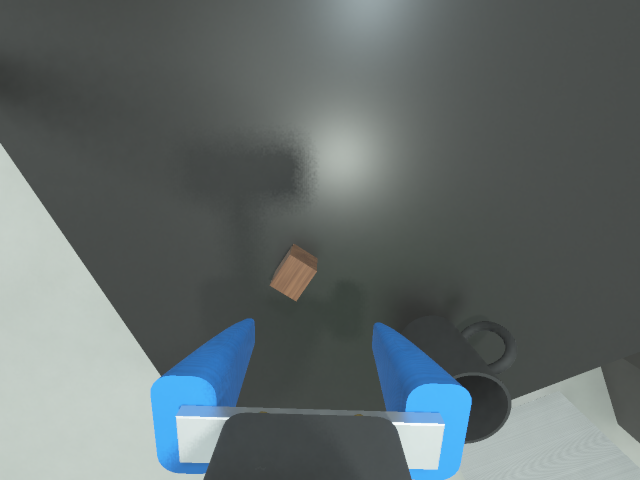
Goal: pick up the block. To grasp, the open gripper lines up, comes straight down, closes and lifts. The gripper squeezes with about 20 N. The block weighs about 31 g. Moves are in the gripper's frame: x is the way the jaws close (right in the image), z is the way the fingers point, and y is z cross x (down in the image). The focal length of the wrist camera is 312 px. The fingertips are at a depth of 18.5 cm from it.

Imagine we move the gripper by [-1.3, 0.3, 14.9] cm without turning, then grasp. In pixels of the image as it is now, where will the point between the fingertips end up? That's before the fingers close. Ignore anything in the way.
[304, 261]

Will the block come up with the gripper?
Yes.
